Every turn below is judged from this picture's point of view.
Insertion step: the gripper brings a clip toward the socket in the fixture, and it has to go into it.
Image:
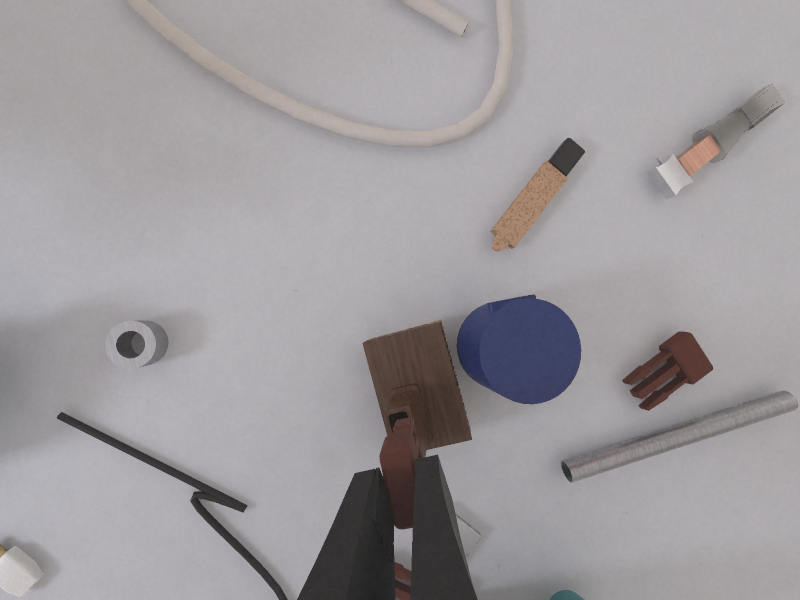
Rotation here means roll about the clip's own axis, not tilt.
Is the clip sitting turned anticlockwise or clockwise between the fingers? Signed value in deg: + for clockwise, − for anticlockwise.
3.1
